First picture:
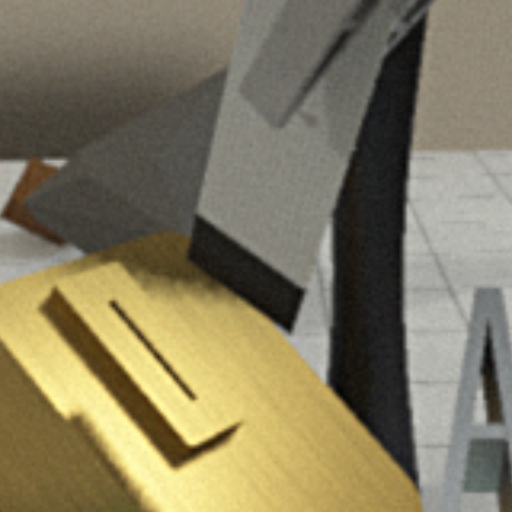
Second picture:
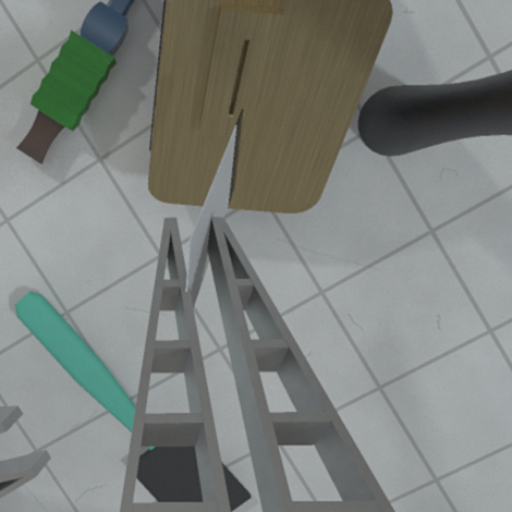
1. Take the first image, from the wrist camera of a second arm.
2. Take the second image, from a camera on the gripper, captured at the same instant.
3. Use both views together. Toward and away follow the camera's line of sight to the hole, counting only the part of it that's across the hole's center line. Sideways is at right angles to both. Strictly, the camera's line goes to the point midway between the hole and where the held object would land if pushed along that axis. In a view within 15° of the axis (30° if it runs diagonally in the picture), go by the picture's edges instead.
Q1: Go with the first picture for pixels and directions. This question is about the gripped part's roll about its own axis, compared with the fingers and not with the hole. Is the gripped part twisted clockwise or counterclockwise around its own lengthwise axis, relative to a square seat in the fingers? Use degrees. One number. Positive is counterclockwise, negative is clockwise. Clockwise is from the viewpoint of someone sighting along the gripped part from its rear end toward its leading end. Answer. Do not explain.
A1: 3
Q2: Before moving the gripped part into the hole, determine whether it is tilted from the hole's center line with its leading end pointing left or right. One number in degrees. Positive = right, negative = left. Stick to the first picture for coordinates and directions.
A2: 15
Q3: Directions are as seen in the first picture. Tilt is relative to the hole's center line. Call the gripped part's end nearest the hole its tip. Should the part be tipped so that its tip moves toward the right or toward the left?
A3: Its tip should move toward the left.
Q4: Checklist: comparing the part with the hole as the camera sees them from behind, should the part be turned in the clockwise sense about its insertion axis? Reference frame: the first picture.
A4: Yes
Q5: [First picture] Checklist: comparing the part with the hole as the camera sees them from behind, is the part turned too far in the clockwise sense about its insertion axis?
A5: No
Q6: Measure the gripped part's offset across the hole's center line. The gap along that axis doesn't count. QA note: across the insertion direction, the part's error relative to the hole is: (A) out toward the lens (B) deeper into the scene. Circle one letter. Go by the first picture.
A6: A
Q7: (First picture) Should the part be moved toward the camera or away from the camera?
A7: away from the camera
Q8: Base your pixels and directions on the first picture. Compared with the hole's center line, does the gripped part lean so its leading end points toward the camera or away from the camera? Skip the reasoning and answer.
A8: away
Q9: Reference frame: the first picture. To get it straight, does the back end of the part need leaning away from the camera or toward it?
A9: Away from the camera
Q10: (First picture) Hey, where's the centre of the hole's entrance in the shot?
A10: x=152, y=349
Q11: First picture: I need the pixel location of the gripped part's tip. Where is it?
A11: x=238, y=296
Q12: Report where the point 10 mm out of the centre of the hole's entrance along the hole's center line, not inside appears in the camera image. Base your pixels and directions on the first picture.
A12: x=178, y=312
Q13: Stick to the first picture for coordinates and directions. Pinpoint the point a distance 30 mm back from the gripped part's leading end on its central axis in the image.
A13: x=279, y=148
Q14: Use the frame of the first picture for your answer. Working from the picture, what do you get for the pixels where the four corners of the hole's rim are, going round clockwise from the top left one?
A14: x=109, y=302, x=114, y=301, x=196, y=397, x=191, y=399
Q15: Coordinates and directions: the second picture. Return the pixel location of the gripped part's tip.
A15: x=238, y=149
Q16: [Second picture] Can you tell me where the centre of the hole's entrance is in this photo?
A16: x=238, y=80
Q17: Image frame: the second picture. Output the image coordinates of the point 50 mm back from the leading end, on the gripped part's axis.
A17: x=196, y=262
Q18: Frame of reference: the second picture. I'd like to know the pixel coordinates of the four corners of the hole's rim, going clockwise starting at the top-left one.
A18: x=244, y=40, x=249, y=40, x=232, y=115, x=228, y=115
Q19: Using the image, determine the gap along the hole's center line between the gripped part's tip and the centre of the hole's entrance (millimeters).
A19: 21.4 mm
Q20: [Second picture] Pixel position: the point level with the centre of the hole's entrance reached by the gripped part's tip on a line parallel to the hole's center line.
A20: x=234, y=101
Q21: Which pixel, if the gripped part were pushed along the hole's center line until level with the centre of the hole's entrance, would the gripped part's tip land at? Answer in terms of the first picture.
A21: x=178, y=378
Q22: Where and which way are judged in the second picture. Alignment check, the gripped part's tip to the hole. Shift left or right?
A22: right
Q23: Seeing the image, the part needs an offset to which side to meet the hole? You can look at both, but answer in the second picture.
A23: The right
